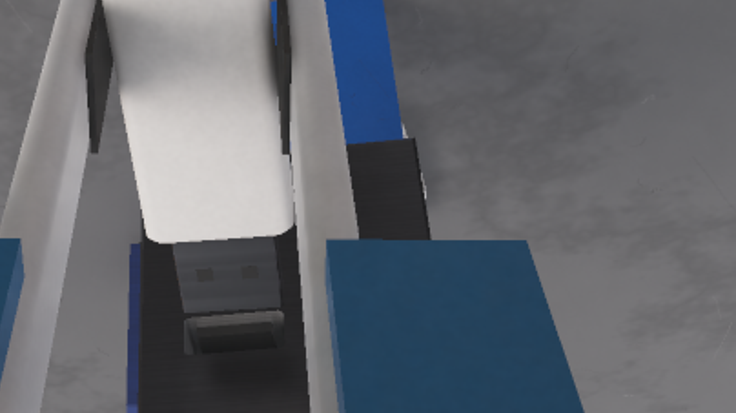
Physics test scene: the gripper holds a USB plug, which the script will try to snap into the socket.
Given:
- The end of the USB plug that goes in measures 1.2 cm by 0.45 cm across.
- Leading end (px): (234, 299)
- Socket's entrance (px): (233, 332)
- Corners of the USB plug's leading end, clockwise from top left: (186, 290), (283, 284), (283, 308), (183, 314)
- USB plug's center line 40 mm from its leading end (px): (187, 4)
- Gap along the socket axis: 9.4 mm
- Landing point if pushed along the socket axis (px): (243, 337)
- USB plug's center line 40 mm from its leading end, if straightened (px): (184, 93)
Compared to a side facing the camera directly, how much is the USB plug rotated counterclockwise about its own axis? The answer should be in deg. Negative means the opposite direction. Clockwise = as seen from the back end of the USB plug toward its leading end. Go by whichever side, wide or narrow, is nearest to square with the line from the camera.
-8
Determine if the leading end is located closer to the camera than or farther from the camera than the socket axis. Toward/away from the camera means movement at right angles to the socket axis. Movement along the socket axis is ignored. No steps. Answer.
Closer
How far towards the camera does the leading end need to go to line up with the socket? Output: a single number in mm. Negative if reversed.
-0.9
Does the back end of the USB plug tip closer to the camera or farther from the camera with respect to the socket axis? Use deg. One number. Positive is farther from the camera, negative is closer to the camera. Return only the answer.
21
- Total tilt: 21°
